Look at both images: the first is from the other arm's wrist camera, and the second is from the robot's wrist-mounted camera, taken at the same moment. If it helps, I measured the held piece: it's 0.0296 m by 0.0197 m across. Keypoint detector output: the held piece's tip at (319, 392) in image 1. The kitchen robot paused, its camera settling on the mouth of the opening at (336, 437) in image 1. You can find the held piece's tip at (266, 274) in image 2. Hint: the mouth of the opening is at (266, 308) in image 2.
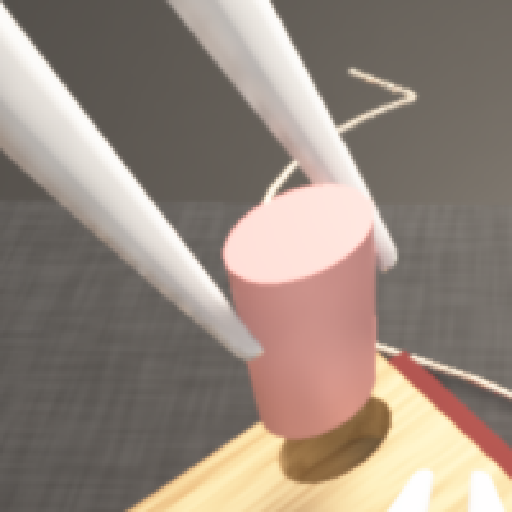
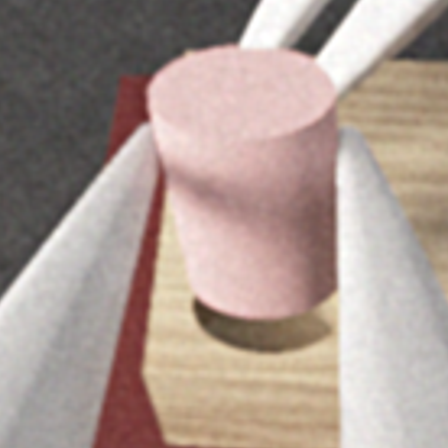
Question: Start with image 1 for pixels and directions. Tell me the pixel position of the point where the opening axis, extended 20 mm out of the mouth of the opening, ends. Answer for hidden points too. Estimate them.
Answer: (322, 389)
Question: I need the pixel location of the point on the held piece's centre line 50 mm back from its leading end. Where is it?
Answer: (302, 245)
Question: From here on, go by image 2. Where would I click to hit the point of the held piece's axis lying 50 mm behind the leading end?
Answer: (243, 106)
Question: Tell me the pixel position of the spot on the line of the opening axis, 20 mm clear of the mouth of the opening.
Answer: (263, 265)
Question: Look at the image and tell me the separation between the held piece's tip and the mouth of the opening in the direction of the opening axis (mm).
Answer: 18.3 mm
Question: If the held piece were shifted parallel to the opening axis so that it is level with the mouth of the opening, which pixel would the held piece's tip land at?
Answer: (268, 312)
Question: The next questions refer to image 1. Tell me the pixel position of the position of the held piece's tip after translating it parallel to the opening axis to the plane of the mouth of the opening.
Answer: (331, 436)
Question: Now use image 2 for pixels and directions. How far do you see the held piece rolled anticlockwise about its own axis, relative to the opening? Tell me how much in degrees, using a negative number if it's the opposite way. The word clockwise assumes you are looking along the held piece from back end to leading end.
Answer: 2
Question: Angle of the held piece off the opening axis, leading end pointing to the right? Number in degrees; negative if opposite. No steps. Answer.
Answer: 2
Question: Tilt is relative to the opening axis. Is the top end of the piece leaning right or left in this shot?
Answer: Left.
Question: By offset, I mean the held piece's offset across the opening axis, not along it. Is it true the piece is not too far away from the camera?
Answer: Yes
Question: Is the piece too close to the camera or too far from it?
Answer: Too close
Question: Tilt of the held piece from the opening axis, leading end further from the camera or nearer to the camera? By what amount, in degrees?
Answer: nearer, 7°
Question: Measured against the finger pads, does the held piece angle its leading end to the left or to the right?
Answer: right
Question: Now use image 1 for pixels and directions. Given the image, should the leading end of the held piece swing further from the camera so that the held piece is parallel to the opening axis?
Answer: no
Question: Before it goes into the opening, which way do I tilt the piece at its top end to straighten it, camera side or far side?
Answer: Far side
